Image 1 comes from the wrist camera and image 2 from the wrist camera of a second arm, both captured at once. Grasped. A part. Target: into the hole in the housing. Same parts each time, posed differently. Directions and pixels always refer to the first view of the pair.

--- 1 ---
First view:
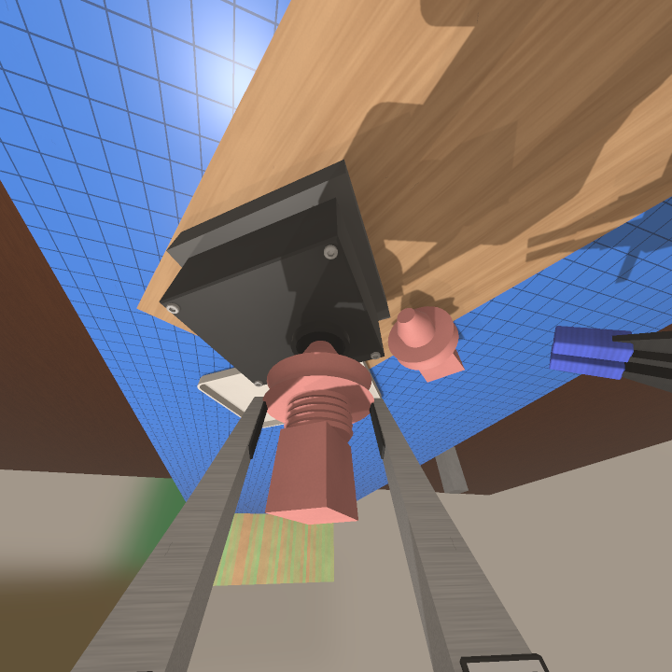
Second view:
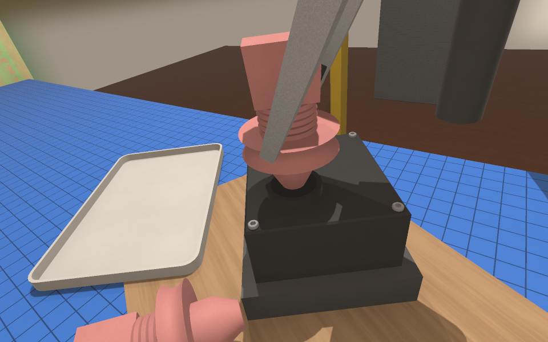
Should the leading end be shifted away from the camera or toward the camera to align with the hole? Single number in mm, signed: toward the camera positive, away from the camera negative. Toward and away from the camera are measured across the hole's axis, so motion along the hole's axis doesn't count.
0
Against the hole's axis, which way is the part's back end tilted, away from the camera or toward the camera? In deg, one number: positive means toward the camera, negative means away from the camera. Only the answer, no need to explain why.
0
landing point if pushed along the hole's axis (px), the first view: (320, 348)
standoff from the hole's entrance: 0 mm

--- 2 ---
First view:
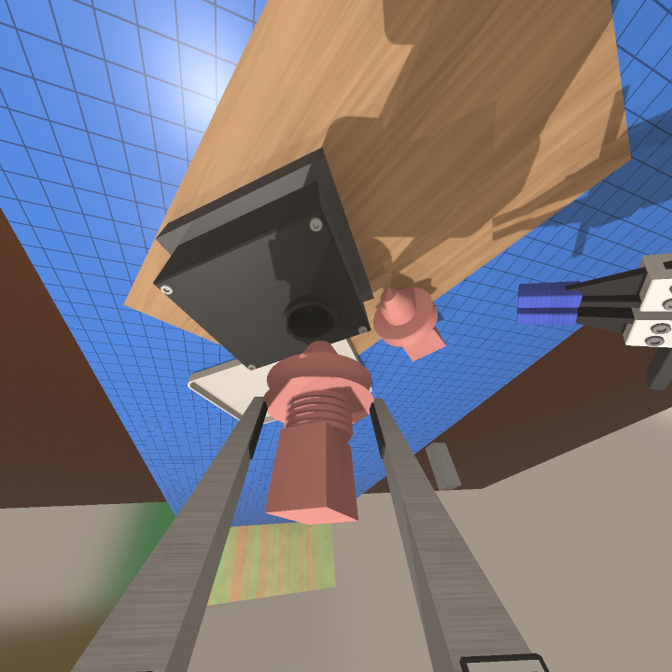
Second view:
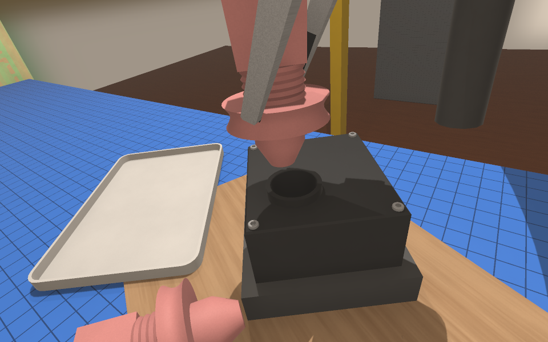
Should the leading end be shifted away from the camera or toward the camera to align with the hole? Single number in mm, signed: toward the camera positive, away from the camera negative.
4
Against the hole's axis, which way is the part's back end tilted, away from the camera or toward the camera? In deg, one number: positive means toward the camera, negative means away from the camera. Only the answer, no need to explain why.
-2
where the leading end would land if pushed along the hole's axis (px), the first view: (318, 327)
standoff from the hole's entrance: 19 mm

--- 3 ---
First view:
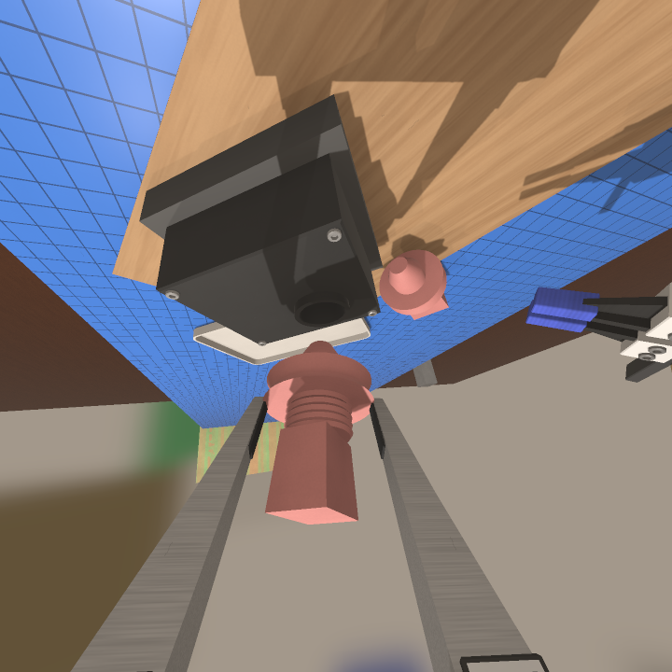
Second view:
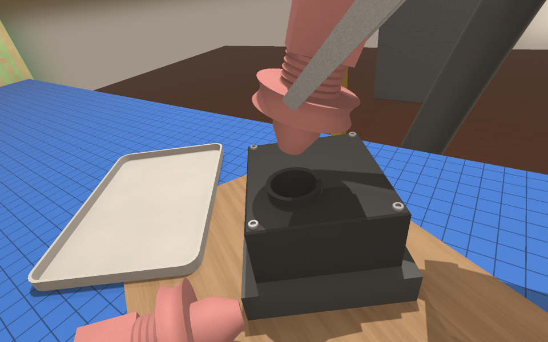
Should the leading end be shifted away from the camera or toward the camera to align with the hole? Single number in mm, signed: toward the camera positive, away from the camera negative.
1
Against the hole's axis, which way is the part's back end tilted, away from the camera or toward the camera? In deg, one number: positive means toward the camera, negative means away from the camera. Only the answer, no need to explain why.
19
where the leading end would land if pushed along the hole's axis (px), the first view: (316, 315)
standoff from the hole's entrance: 23 mm

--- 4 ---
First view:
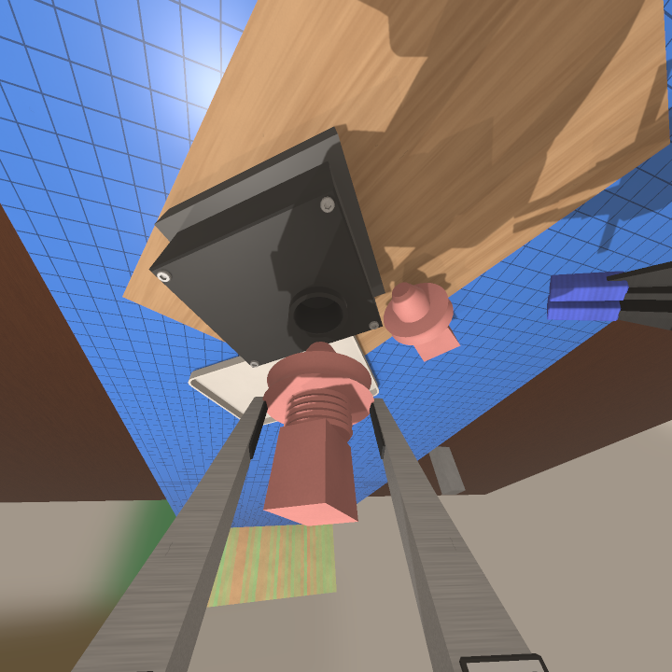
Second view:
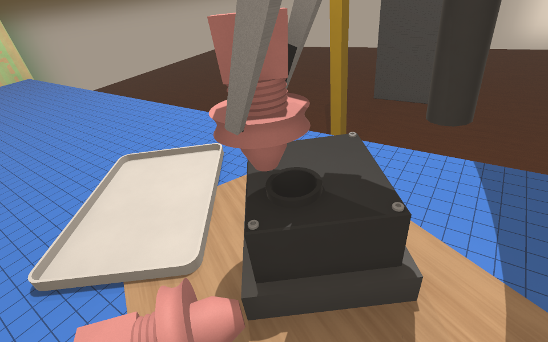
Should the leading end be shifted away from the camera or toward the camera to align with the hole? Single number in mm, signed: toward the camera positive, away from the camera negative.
17
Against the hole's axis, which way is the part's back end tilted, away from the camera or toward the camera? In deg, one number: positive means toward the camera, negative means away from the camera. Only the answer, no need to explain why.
0
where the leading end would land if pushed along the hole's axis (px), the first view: (320, 336)
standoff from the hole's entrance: 12 mm

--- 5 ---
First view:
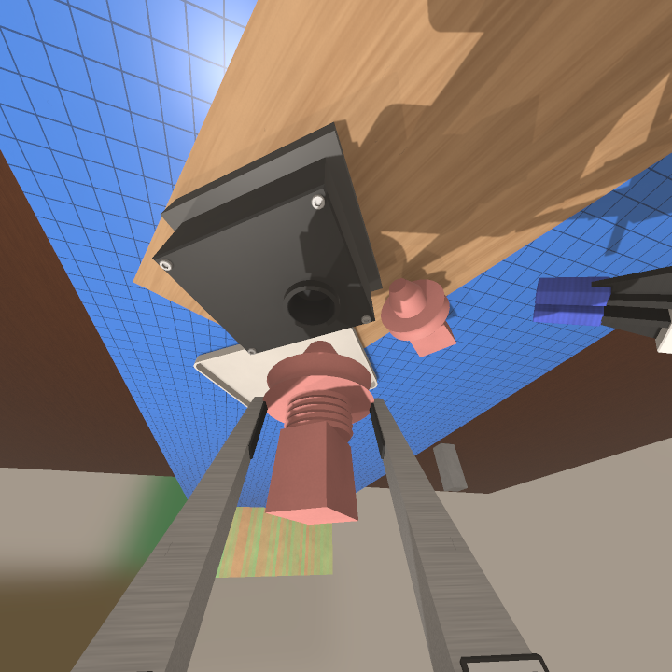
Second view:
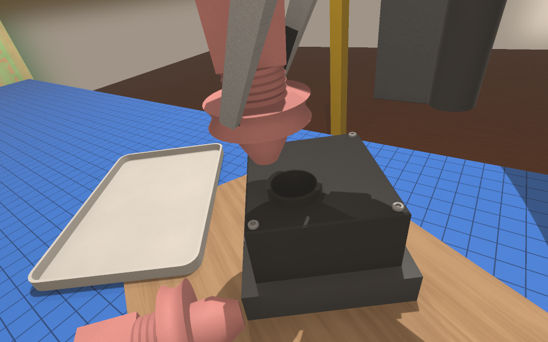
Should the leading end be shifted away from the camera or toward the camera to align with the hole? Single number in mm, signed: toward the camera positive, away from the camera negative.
14
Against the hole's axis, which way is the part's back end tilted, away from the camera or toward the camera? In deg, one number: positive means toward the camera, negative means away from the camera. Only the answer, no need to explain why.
0
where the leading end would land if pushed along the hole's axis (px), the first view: (321, 324)
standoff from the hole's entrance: 21 mm
